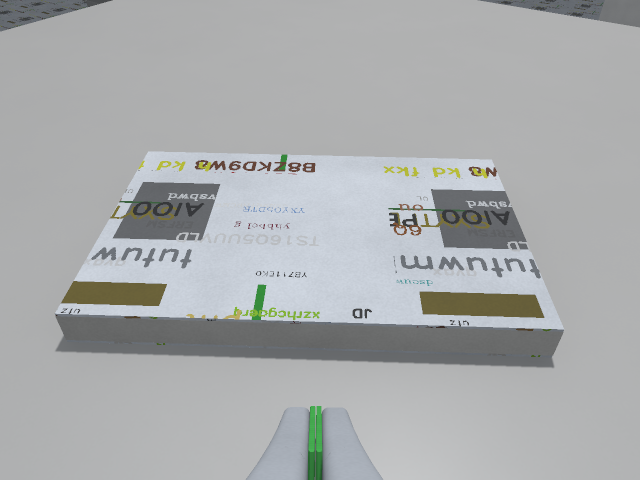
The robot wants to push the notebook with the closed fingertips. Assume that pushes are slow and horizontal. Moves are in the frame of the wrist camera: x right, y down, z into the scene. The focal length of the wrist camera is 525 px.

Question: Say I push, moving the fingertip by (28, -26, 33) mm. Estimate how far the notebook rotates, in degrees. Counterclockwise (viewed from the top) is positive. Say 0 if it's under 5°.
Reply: 12

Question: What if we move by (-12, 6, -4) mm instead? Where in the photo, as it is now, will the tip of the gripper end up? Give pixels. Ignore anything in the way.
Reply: (265, 454)
